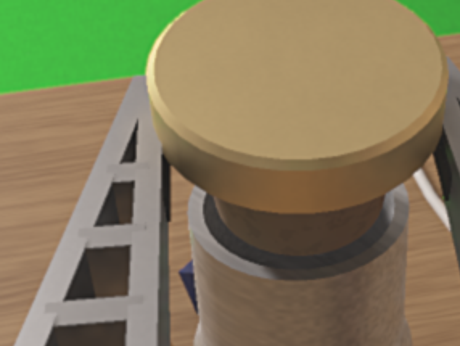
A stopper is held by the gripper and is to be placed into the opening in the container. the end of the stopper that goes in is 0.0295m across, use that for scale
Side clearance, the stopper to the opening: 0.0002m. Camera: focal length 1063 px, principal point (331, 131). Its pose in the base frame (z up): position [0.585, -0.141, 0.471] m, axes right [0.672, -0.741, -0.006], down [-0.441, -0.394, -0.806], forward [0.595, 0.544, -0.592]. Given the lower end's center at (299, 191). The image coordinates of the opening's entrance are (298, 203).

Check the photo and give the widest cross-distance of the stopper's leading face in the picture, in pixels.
168 px
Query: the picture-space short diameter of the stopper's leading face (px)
121 px
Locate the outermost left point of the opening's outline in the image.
(202, 206)
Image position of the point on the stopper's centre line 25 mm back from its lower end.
(298, 64)
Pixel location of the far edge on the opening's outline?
(297, 145)
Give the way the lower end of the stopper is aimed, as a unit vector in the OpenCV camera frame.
[-0.01, 0.74, 0.68]
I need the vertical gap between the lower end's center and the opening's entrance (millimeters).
3.5 mm
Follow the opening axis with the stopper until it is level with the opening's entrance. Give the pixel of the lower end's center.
(300, 208)
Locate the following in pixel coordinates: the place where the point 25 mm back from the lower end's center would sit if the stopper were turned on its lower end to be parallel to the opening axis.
(295, 52)
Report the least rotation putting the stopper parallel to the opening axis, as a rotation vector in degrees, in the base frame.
[-5, 4, 0]
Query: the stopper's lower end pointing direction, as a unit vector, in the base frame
[0.07, 0.09, -0.99]
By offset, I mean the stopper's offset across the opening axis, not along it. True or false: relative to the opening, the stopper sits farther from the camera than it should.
False
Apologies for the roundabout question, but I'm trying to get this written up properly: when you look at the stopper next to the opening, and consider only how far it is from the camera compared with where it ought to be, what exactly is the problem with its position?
It's too close to the camera
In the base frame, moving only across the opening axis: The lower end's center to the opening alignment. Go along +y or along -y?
+y
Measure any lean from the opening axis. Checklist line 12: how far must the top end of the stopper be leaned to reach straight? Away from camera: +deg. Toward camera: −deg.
6.4°
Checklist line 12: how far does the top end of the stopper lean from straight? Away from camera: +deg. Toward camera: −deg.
-6.4°
